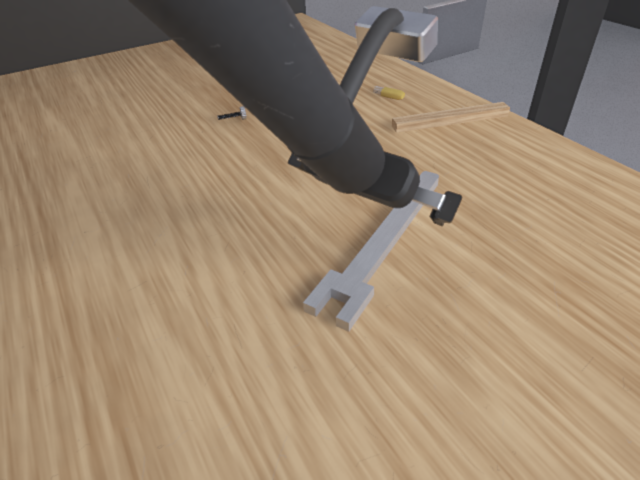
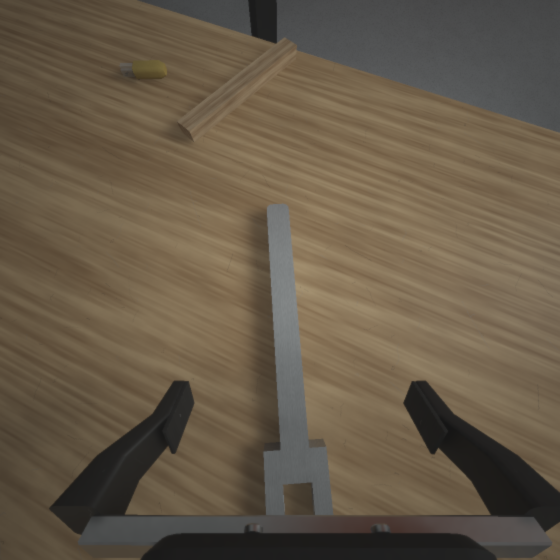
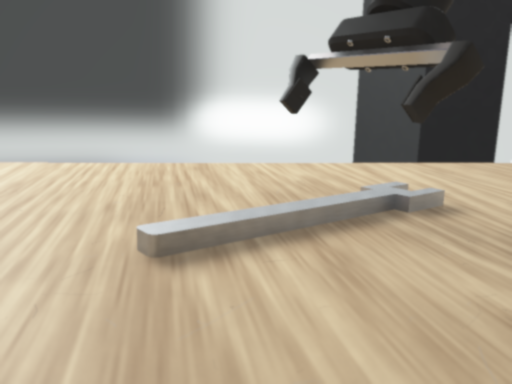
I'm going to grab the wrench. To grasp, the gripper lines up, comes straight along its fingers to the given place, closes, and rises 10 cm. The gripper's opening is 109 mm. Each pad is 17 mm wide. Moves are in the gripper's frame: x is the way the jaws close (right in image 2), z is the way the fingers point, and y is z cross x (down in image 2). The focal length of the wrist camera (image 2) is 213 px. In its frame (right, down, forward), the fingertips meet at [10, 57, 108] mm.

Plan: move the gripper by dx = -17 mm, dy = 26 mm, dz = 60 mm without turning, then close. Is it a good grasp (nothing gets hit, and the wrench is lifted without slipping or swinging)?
Yes.

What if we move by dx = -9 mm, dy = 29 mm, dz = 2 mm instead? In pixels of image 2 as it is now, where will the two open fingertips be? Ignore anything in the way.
[186, 422] and [376, 422]

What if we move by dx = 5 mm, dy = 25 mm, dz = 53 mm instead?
[229, 352] and [369, 352]

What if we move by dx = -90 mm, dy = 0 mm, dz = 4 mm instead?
[24, 384] and [231, 384]

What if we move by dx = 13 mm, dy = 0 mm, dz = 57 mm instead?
[237, 322] and [383, 322]

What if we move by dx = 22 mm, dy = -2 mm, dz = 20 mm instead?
[242, 358] and [427, 359]

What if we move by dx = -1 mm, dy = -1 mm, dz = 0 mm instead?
[189, 390] and [404, 390]
